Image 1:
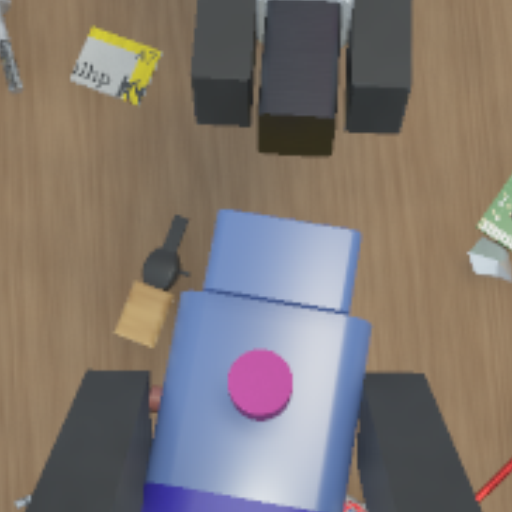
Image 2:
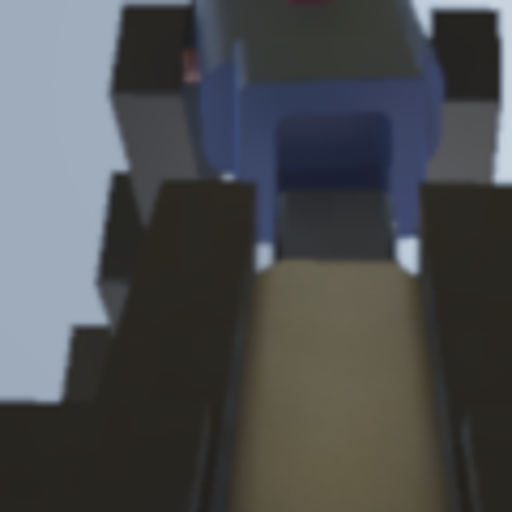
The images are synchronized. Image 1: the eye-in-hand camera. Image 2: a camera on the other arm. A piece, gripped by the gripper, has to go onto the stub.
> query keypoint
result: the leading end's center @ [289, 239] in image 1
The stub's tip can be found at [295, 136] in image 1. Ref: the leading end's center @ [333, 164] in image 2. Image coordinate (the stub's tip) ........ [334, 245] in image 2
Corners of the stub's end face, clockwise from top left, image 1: [256, 113], [337, 117], [331, 158], [256, 153]
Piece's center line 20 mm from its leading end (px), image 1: [270, 345]
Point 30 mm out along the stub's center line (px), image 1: [285, 284]
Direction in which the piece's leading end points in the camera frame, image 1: [0.17, -0.96, 0.20]
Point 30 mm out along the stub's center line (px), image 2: [332, 161]
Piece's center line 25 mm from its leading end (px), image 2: [316, 82]
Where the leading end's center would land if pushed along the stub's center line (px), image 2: [334, 219]
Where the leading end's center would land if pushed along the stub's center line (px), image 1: [295, 145]
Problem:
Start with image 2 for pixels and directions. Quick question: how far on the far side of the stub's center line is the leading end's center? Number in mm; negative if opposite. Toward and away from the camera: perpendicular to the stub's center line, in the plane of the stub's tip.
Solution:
-3
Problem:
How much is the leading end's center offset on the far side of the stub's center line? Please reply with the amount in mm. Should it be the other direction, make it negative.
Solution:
-3
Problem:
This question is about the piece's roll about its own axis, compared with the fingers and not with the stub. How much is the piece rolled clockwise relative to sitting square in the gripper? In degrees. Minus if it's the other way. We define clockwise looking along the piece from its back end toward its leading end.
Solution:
-1.2
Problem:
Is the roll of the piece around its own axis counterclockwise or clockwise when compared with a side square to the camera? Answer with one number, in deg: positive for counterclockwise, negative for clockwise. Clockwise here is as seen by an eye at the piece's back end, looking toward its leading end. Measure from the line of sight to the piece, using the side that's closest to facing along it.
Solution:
11.7
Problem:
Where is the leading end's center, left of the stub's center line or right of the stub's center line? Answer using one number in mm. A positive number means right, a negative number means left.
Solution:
0
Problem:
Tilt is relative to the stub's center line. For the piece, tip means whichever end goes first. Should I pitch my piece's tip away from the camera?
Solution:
No.
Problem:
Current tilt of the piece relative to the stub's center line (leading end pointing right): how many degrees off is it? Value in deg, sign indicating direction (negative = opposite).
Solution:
5.7
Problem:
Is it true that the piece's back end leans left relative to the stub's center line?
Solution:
Yes
